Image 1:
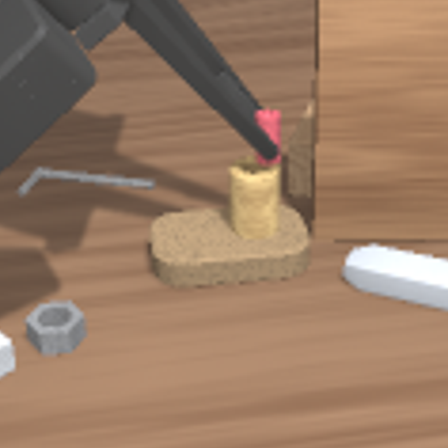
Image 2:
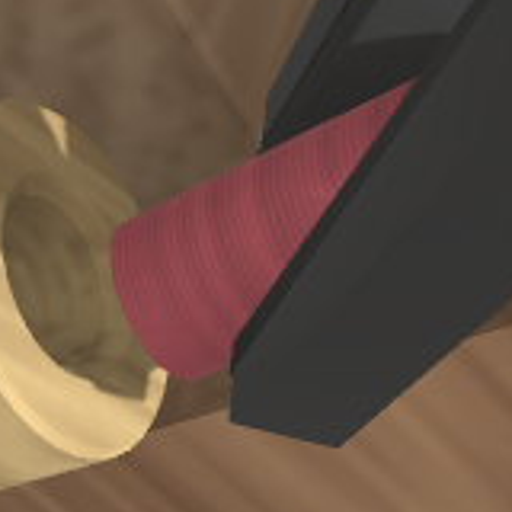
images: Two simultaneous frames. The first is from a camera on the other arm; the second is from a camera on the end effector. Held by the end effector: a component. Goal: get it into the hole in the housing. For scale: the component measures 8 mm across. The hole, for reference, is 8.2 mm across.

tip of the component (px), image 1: (267, 161)
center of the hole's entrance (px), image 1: (254, 166)
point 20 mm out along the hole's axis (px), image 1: (253, 112)
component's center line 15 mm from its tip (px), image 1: (267, 118)
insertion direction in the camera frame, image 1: [0.07, 0.87, 0.48]
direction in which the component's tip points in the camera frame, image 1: [0.06, 0.93, 0.38]
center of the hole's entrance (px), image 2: (68, 275)
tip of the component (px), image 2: (159, 300)
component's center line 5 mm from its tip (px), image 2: (263, 253)
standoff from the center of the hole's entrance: 2 mm
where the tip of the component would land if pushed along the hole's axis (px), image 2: (127, 311)
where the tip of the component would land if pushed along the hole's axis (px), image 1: (267, 165)

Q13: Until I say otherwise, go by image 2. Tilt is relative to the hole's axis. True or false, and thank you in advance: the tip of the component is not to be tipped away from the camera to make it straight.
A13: False

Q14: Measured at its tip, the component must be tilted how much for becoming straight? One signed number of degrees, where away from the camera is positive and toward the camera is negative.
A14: +5°

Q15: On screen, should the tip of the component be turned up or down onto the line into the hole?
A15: up

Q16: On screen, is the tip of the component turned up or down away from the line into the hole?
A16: down

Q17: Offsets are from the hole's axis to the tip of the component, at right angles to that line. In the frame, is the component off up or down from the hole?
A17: down

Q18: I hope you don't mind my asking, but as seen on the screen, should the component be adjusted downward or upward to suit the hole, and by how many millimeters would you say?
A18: Upward, 3 mm

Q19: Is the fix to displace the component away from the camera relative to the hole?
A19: No

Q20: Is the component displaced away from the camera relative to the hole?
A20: Yes
